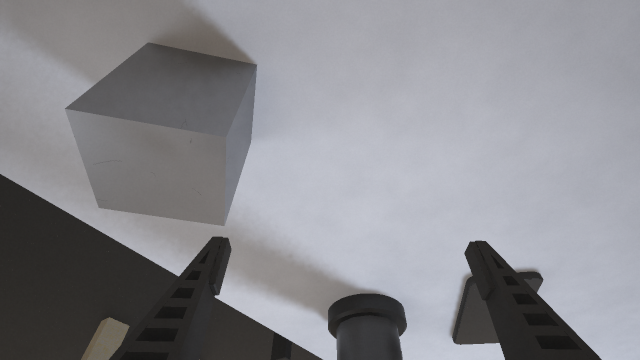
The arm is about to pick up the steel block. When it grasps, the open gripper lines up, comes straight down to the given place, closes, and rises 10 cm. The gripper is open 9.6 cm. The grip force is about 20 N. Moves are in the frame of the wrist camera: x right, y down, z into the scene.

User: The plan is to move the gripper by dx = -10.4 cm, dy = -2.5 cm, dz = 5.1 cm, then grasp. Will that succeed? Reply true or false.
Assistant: false
